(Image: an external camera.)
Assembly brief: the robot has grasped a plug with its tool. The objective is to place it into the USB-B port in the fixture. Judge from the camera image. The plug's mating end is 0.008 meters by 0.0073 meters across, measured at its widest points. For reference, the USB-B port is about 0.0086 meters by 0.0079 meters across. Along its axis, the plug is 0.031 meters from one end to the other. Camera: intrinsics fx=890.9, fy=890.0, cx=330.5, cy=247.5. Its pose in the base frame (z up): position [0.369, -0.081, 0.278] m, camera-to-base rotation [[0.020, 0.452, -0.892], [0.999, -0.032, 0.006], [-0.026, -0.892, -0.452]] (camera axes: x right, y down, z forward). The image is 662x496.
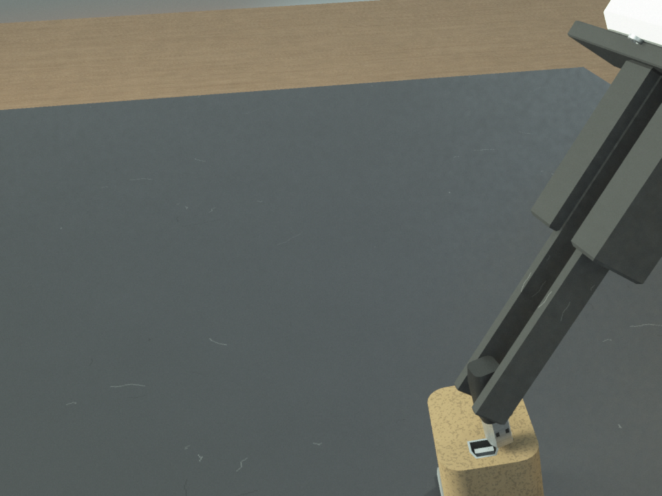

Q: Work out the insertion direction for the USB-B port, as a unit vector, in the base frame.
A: [0.00, 0.16, -0.99]
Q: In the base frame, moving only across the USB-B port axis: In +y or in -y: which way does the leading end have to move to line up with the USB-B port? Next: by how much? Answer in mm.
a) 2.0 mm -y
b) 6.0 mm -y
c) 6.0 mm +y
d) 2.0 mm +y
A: b
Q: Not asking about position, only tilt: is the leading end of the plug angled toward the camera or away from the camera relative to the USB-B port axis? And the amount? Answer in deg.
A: away, 0.9°
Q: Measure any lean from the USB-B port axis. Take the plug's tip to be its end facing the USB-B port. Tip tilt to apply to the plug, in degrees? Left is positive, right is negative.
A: +4.5°
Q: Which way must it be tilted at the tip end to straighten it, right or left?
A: left
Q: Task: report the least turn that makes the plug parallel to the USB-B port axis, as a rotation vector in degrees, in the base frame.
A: [-5, -1, 0]
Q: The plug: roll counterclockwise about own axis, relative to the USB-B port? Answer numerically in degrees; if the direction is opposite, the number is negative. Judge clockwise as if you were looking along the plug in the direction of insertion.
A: +14.0
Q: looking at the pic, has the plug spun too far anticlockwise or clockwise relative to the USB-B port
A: anticlockwise
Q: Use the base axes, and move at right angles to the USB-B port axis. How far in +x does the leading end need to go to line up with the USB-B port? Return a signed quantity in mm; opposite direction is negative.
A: +0.1
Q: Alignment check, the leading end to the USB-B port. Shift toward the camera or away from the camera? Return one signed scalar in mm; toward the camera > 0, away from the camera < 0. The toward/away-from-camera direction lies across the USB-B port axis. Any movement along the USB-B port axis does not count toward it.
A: +0.6
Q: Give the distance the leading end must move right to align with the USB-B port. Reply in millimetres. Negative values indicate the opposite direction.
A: -6.0
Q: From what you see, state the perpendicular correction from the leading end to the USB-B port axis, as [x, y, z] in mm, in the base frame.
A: [0.1, -6.0, -1.0]
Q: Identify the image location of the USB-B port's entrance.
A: [483, 448]
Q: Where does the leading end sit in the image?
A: [500, 439]
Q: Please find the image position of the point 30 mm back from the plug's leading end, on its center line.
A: [484, 369]
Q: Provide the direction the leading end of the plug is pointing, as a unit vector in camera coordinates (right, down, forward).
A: [0.26, 0.85, 0.45]
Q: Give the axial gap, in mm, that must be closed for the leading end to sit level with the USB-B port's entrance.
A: 2.4 mm
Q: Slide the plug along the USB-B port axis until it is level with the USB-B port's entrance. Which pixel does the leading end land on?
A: [501, 445]
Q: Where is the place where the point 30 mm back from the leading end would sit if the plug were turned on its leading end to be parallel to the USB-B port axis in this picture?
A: [491, 367]
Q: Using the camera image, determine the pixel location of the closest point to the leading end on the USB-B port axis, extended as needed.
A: [483, 442]
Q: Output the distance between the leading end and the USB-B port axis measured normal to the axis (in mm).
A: 6.1 mm
